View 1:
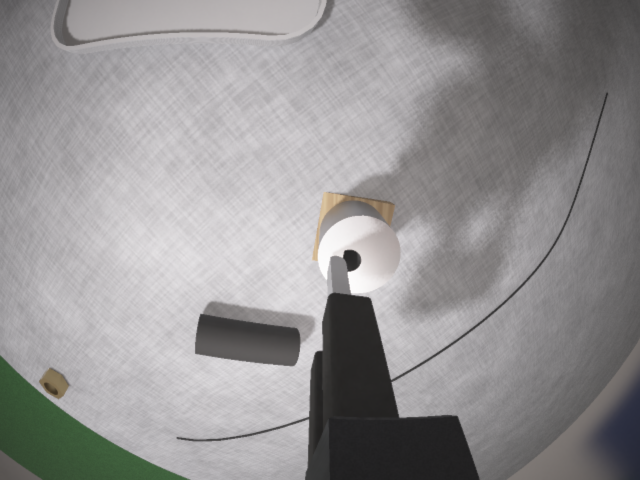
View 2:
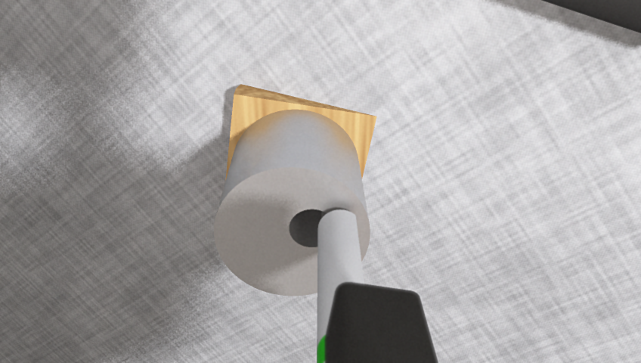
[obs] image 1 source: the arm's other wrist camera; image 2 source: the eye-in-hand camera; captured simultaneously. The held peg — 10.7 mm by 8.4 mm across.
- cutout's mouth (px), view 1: (349, 260)
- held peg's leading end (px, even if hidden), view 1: (334, 265)
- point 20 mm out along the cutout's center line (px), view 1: (353, 280)
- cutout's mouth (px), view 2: (312, 228)
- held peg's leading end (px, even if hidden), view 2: (339, 228)
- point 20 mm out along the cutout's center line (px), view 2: (312, 281)
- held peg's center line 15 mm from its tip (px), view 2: (342, 261)
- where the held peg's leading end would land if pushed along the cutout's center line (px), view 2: (339, 223)
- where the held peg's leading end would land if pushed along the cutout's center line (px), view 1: (334, 263)
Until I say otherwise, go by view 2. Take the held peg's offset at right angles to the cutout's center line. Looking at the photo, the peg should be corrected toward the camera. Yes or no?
No
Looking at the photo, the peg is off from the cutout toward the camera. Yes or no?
Yes
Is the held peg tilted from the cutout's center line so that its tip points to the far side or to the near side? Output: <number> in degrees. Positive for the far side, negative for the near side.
5
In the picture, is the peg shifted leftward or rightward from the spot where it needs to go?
It's shifted rightward.
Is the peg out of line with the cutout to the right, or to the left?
right
